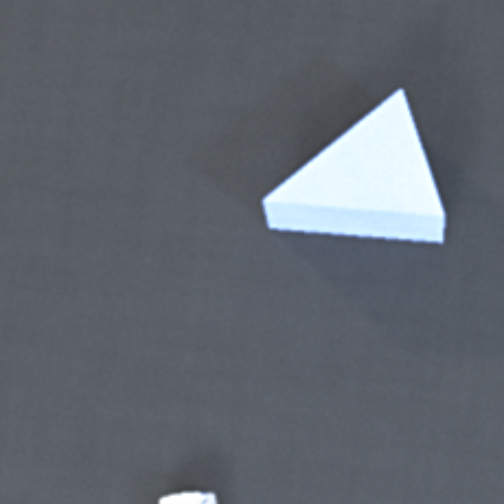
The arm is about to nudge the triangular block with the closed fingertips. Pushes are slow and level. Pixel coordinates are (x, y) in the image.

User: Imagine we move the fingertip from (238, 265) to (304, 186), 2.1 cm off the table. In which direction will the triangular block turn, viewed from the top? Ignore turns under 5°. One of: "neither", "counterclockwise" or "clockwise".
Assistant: clockwise
